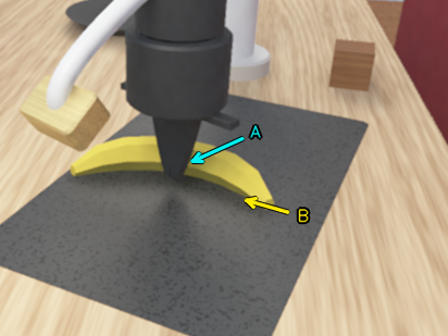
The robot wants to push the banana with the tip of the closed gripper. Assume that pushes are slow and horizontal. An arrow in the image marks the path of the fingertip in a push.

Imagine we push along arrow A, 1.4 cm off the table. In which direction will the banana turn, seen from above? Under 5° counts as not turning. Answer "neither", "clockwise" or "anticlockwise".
clockwise
